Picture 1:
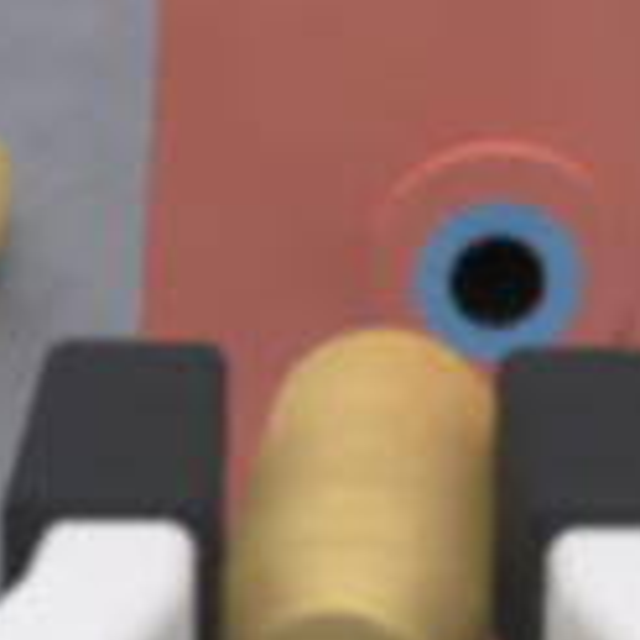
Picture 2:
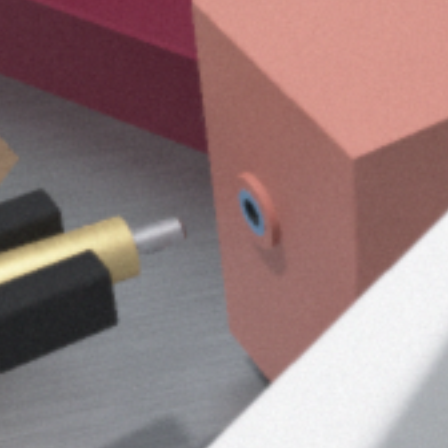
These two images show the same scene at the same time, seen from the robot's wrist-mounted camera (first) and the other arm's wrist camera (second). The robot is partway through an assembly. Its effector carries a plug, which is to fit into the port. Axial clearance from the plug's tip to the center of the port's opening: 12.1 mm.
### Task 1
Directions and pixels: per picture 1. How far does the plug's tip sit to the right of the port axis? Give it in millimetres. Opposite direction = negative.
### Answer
-7
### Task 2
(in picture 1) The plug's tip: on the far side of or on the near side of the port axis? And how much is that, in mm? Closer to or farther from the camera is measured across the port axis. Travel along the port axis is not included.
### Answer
1 mm to the far side
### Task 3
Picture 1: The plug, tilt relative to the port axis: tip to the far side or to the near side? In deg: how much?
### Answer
3.4° to the far side
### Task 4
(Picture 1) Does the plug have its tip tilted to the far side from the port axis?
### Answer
Yes
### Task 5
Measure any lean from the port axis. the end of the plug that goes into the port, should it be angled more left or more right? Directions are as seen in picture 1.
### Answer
left
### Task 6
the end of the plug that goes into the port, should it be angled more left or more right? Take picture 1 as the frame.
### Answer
left
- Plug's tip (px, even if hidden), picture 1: [395, 383]
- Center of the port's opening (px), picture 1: [497, 282]
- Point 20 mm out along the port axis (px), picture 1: [521, 394]
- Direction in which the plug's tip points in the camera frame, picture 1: [0.08, -0.32, 0.94]
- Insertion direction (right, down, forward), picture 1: [0.00, -0.36, 0.93]
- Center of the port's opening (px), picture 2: [251, 212]
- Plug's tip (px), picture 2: [182, 228]
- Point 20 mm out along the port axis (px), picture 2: [158, 253]
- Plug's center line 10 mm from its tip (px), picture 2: [133, 244]
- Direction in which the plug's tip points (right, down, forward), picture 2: [0.82, -0.28, 0.49]
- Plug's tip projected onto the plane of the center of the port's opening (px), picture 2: [237, 204]
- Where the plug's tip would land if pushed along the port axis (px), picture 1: [389, 316]
